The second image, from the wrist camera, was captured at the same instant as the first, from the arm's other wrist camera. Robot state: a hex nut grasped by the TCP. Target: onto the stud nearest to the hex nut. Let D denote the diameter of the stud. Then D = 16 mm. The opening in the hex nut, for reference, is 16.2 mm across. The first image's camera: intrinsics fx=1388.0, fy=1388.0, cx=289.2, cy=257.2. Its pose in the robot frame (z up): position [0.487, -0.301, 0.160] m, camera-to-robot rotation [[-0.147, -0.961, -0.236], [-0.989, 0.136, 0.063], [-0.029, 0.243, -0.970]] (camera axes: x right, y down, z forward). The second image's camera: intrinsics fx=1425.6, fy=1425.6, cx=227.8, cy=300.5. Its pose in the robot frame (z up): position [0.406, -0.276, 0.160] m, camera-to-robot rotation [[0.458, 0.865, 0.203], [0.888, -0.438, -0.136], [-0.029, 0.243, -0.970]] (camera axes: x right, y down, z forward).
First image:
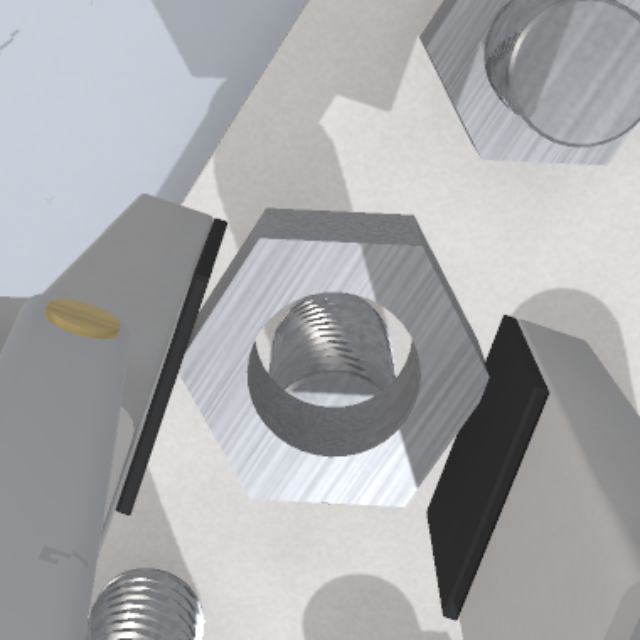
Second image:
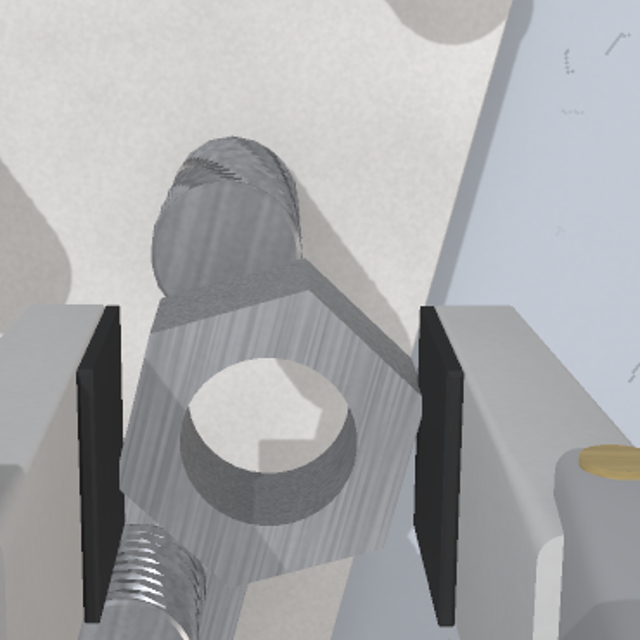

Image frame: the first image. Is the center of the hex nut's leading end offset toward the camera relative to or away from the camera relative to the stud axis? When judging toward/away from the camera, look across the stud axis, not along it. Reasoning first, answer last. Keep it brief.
The first image: leading end at (333, 332), stud at (332, 440)
The second image: leading end at (268, 397), stud at (225, 256)
Let g be the gap along the axis, d the offset away from the first image's camera, and s the offset to the right in the first image
s ≈ 0.2 mm
In the first image it looks -11.0 mm out along the axis: 0.37 g + 0.93 d = -11.0
In the second image it looks 13.4 mm out along the axis: 0.21 g - 0.87 d + 0.45 s = 13.4
Solving: g = 5.4 mm, d = -14.0 mm
Answer: toward
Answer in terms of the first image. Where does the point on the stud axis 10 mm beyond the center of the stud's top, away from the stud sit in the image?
(332, 476)
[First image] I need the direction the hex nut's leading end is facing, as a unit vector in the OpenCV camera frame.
[0.03, -0.24, 0.97]
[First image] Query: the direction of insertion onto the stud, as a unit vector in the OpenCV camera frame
[0.03, -0.24, 0.97]
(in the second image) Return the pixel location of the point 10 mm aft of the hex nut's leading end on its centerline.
(268, 430)
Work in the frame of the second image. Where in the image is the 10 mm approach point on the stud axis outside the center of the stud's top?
(222, 278)
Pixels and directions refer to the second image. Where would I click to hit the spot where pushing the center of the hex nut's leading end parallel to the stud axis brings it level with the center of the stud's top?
(268, 380)
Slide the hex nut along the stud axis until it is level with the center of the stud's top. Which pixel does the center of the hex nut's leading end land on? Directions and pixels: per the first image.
(333, 317)
